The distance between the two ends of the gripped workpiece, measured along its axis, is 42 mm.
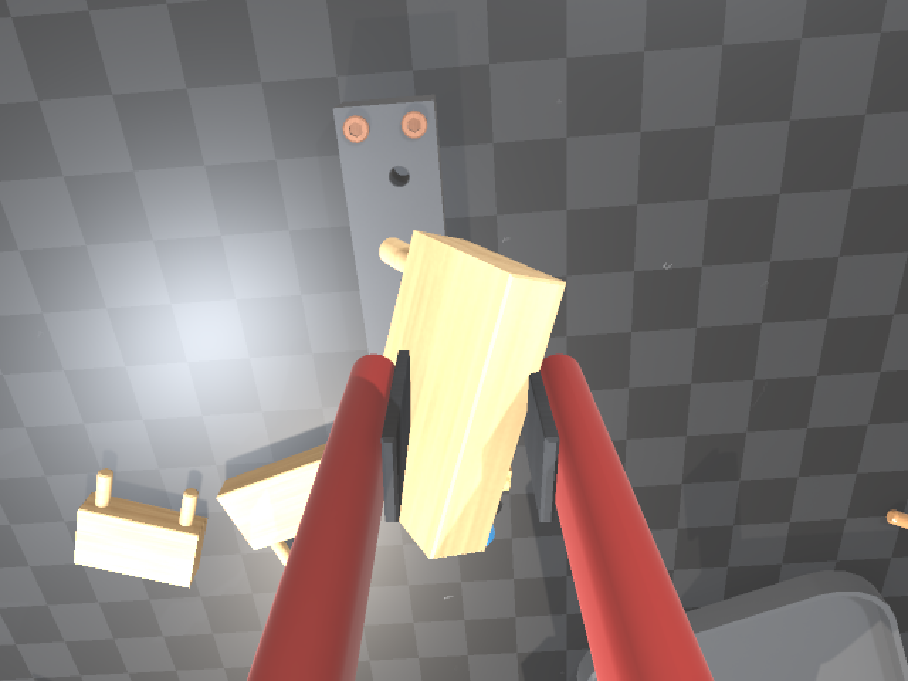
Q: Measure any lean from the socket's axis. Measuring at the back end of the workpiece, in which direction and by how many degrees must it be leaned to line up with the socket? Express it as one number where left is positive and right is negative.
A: +29°
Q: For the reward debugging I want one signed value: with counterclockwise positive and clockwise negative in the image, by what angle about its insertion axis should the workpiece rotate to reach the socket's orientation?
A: 22°
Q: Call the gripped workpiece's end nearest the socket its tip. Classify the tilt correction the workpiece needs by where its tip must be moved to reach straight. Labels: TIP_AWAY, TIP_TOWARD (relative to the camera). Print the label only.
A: TIP_TOWARD
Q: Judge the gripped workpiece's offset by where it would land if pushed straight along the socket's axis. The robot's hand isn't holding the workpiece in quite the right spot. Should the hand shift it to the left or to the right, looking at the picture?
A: It should shift it to the right.
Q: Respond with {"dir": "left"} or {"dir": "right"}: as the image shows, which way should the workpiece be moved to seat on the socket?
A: {"dir": "right"}
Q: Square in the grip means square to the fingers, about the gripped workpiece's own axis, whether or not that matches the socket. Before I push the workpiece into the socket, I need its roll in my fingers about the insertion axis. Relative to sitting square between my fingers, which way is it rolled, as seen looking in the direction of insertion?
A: Clockwise
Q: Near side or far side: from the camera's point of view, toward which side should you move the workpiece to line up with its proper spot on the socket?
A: Near side
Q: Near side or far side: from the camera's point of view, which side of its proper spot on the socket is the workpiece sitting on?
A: Far side
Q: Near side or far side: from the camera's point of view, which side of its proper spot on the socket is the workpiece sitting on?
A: Far side
